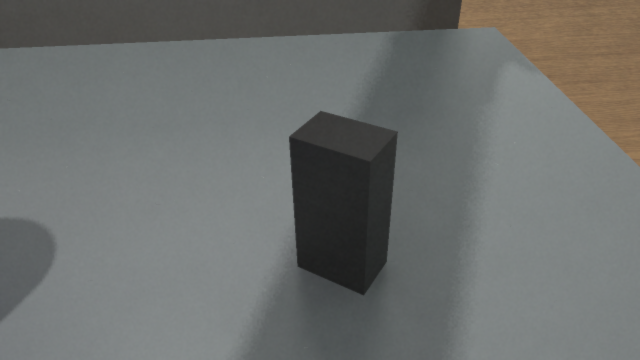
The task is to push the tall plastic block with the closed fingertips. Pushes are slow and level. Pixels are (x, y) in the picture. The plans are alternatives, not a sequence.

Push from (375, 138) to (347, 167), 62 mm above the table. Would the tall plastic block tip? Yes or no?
Yes

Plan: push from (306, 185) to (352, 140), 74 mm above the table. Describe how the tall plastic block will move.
It starts to tip over.
